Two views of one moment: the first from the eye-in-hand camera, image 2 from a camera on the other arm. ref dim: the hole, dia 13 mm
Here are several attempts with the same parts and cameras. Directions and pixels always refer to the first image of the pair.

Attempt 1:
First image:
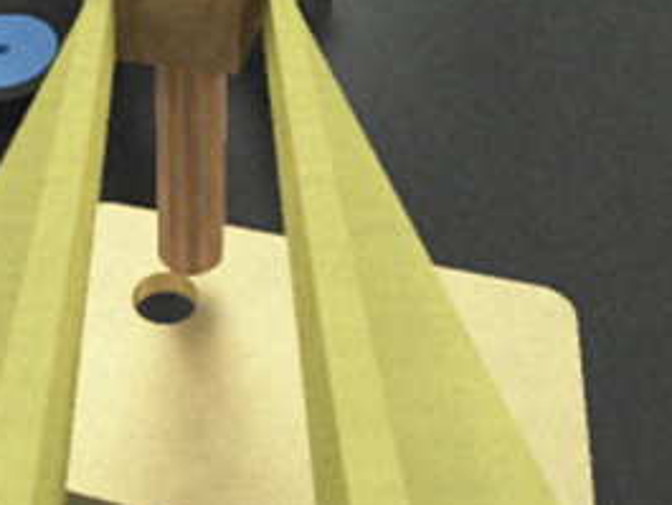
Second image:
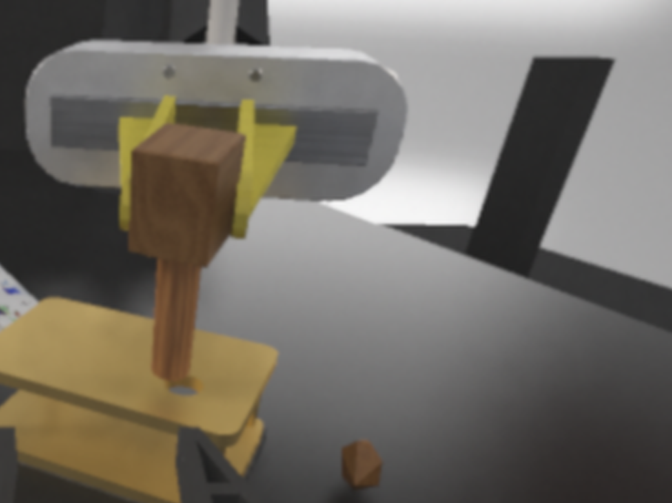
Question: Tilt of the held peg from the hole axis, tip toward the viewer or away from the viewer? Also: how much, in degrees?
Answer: Toward, 7°
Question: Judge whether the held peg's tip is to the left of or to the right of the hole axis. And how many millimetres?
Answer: Right, 4.8 mm
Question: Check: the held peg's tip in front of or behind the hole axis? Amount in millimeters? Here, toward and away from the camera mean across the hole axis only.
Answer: Behind, 3.0 mm
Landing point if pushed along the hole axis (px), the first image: x=190, y=284

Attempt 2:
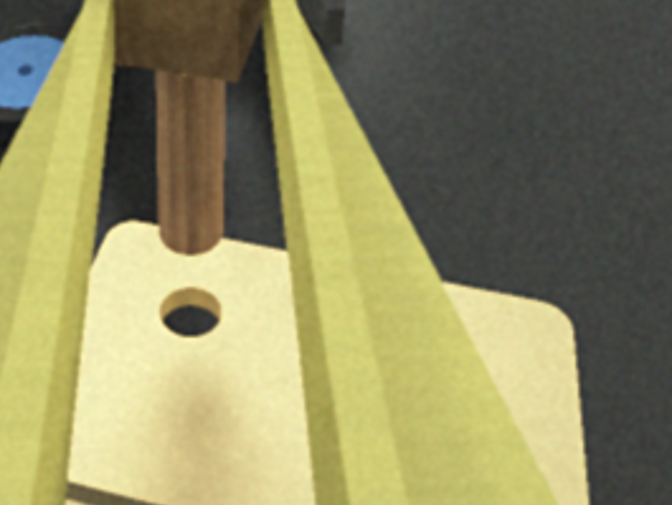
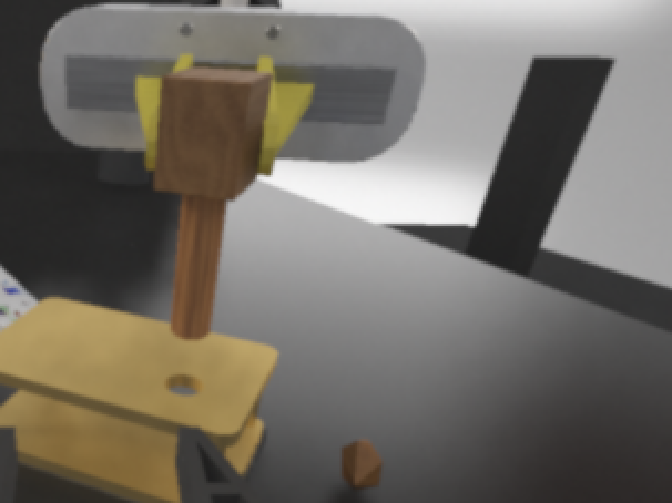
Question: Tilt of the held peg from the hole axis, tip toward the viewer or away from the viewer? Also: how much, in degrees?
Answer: 0°
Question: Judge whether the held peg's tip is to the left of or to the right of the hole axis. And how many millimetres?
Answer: 0.0 mm
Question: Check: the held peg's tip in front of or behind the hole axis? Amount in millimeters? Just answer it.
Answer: 0.0 mm
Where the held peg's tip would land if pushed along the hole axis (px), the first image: x=190, y=311

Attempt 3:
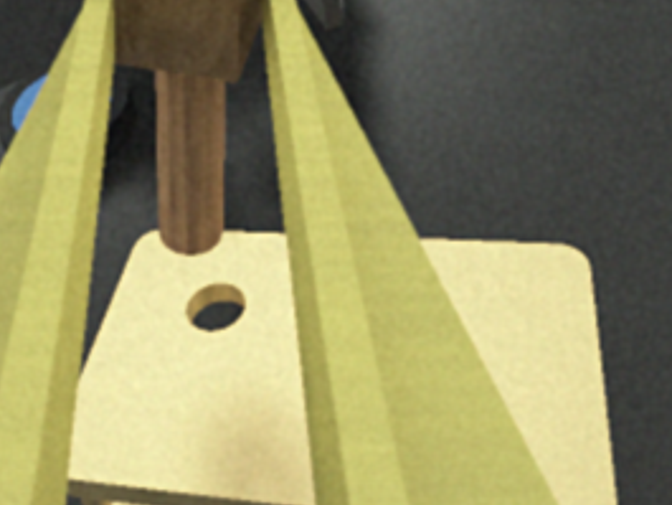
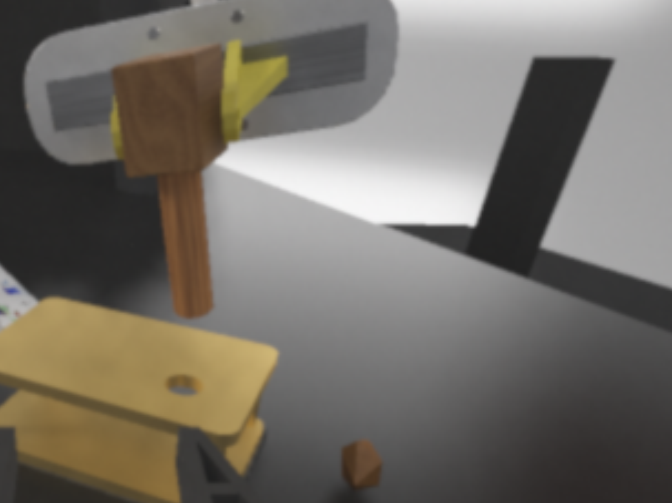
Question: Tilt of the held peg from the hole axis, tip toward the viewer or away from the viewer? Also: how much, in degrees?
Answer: Away, 3°
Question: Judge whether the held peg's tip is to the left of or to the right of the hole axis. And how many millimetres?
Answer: Left, 1.5 mm
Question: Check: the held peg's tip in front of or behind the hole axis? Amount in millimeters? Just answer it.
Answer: In front, 5.5 mm
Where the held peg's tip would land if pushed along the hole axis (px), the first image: x=213, y=328

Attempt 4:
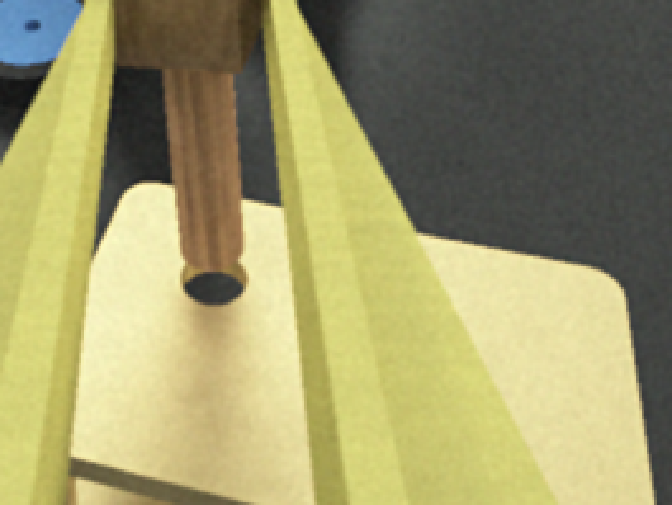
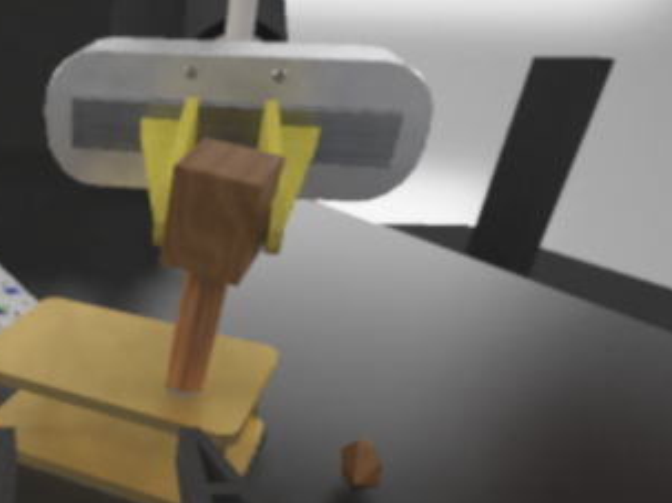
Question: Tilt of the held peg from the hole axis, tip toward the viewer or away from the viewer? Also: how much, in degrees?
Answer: Toward, 7°
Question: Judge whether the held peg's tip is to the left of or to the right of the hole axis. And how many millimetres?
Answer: Left, 0.2 mm
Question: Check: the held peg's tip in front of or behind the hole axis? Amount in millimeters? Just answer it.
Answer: Behind, 3.3 mm
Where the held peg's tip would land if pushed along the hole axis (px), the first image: x=212, y=264

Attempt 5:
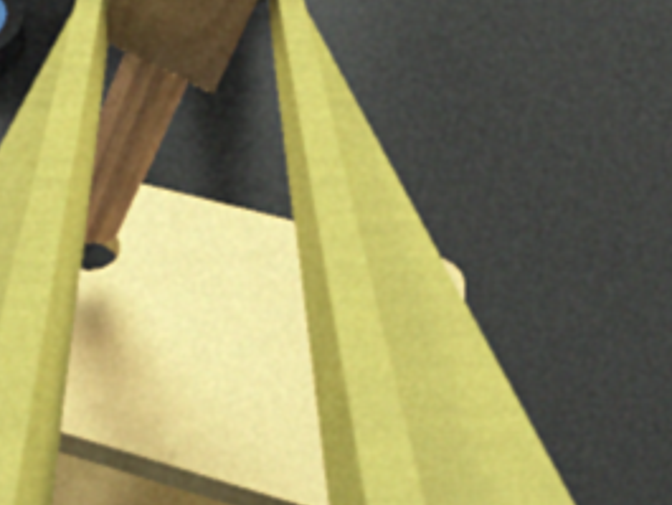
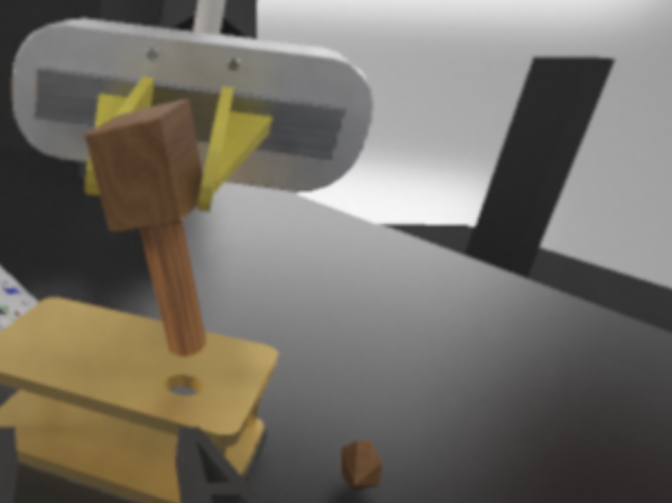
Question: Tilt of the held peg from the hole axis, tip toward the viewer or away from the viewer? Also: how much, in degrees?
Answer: Away, 1°
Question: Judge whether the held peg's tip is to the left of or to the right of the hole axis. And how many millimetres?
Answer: Left, 0.3 mm
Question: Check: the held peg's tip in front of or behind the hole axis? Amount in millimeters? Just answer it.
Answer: In front, 4.9 mm
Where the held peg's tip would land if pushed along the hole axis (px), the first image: x=86, y=264
